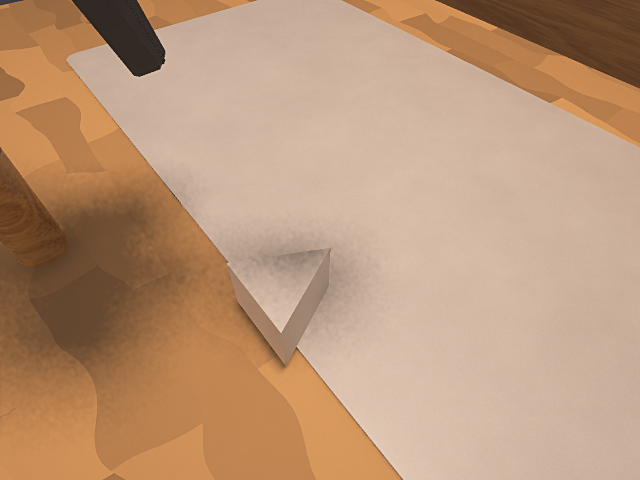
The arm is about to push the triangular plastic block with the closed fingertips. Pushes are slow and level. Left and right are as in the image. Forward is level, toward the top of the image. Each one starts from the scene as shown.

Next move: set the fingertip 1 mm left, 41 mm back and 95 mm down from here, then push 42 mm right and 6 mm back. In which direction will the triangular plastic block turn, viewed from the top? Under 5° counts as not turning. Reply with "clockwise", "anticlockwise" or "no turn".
anticlockwise

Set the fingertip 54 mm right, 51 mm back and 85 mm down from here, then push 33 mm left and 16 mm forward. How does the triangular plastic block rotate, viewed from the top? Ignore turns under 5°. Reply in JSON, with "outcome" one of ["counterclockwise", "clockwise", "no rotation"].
{"outcome": "clockwise"}

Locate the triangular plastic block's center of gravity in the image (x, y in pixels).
[282, 298]

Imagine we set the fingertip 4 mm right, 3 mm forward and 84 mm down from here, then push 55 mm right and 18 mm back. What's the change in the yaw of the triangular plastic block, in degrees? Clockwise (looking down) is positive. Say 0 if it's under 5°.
23

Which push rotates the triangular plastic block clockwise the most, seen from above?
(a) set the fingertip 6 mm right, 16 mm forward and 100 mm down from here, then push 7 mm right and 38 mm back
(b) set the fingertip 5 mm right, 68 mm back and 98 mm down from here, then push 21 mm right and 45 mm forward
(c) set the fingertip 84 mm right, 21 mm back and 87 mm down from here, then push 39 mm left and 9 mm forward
(b)

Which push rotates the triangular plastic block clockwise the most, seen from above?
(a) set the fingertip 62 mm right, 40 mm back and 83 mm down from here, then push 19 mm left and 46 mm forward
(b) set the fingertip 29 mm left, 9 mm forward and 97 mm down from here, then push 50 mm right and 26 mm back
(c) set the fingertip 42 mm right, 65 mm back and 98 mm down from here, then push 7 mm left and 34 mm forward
(c)

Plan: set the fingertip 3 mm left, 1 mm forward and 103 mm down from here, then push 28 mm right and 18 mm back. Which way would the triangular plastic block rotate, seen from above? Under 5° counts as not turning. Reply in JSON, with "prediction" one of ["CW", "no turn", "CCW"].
{"prediction": "CCW"}
